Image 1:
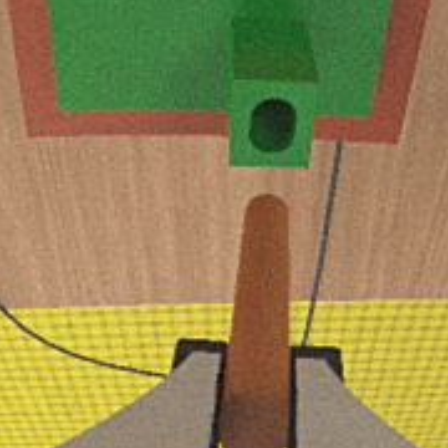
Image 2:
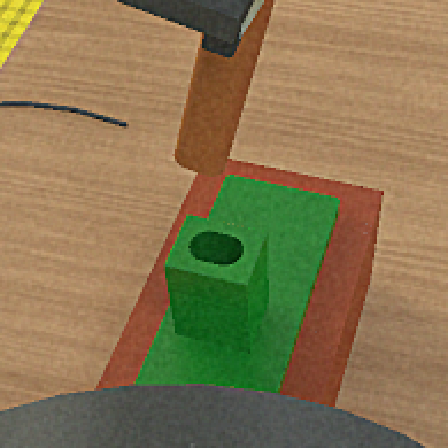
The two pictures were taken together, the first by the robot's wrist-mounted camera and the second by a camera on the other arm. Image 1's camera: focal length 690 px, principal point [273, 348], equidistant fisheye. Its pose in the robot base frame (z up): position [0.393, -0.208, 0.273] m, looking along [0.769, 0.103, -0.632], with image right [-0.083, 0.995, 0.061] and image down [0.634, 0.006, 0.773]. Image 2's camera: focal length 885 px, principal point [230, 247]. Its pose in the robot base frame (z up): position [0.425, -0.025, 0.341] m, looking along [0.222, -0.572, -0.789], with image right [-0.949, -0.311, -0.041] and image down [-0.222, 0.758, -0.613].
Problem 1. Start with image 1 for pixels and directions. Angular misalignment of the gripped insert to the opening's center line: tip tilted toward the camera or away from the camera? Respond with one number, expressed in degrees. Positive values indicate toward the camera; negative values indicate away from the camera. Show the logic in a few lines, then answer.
Tip at [266, 224]
50 mm back along its center line: [258, 354]
If it were straight, that would be at [280, 399]
The difference has a component of 39.8 px toward the camera
At about 3.31 px/mm, that's 39.8 / 3.31 = 12.0 mm
Its back end leans asin(12.0 / 50) = 14° that way, so its tip points away from the camera
Final answer: -14
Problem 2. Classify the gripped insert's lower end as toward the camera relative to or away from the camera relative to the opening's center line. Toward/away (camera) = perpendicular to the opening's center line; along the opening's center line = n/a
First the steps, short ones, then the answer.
Image 1: tip at [266, 224], opening at [272, 126]
Image 2: tip at [199, 160], opening at [216, 248]
Let g be the gap along the axis, d the offset away from image 1's camera, and s the offset to the right in image 1
s ≈ -4.0 mm
In image 1 it looks 22.8 mm out along the axis: 0.54 g + 0.84 d + 0.02 s = 22.8
In image 2 it looks -2.5 mm across the axis (right is positive): -0.97 d - 0.24 s = -2.5
Solving: g = 36.8 mm, d = 3.6 mm
Final answer: Away
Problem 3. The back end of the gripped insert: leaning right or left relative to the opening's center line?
Left
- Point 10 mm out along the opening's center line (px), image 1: [275, 146]
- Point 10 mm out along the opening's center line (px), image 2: [214, 228]
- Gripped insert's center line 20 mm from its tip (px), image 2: [212, 111]
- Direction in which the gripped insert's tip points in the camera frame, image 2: [-0.21, 0.62, 0.76]
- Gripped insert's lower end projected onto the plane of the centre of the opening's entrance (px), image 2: [207, 237]
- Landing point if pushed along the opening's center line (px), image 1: [259, 138]
